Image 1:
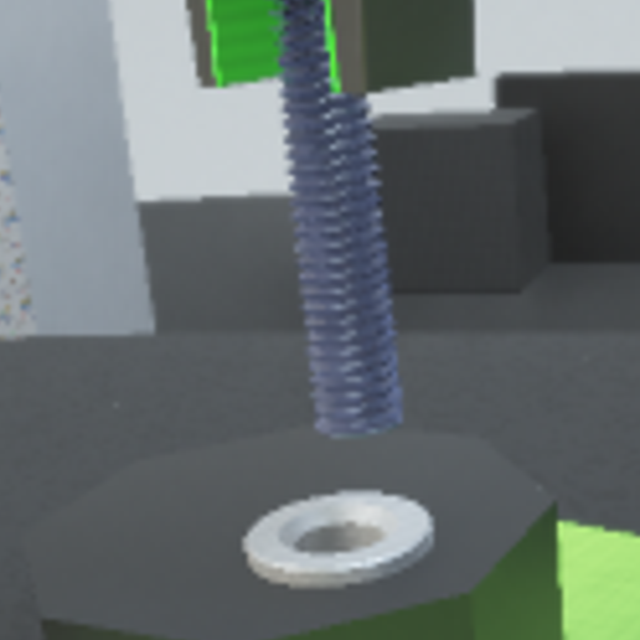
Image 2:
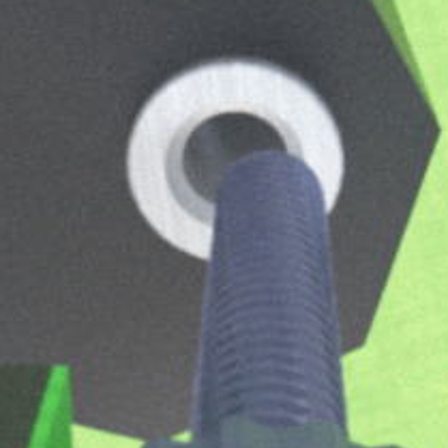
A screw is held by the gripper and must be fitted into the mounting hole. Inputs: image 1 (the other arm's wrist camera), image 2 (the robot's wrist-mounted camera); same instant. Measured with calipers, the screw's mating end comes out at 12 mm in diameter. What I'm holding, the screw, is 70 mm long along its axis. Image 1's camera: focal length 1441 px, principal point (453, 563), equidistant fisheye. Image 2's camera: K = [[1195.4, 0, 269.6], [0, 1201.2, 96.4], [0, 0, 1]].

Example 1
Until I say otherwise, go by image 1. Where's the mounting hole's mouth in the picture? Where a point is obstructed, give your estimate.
(337, 528)
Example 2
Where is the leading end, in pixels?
(360, 424)
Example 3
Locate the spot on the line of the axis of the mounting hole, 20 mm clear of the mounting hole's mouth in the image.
(321, 391)
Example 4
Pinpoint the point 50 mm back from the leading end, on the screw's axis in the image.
(319, 48)
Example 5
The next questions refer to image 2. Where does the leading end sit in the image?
(269, 198)
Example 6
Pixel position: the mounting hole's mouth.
(234, 167)
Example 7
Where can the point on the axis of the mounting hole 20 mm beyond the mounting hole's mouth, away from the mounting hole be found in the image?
(229, 242)
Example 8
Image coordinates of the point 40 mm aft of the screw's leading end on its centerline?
(269, 420)
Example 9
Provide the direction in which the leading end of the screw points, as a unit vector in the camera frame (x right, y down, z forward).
[0.00, -0.34, 0.94]
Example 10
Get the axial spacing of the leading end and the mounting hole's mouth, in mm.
15.5 mm
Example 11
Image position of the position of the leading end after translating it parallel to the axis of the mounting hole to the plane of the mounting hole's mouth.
(269, 144)
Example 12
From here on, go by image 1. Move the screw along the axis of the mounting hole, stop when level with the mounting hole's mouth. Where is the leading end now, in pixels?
(372, 530)
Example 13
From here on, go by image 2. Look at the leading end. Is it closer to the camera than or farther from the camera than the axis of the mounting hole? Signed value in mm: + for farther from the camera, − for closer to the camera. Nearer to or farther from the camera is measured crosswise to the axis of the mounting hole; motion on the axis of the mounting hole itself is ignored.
-3.1
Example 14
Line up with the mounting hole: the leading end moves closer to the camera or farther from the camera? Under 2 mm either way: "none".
Farther
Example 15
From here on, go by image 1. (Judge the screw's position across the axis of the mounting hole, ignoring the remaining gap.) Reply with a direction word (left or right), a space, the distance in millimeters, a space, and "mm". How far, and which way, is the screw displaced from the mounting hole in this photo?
right 4.7 mm
